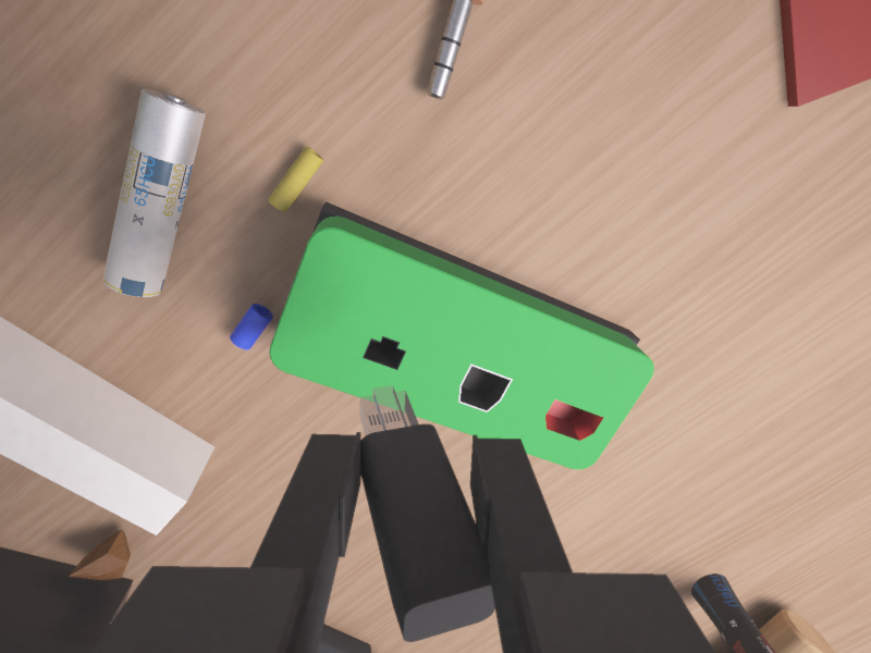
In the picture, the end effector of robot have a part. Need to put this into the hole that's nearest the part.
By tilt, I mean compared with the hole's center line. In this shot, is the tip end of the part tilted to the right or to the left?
It's tilted to the left.
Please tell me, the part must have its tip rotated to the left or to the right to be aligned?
To the right.
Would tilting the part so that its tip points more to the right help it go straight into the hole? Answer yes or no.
yes
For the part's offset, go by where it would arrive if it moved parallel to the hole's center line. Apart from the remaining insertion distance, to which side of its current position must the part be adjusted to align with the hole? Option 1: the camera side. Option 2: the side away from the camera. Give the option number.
2
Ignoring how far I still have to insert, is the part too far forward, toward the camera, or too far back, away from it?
It's too far forward.
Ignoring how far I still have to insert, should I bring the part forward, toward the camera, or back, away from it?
I should bring it back.
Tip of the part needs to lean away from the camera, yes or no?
Yes
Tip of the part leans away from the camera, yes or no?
No
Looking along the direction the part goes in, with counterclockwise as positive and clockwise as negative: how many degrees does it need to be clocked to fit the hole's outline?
-22°
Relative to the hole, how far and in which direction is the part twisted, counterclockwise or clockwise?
It's twisted 22° counterclockwise.
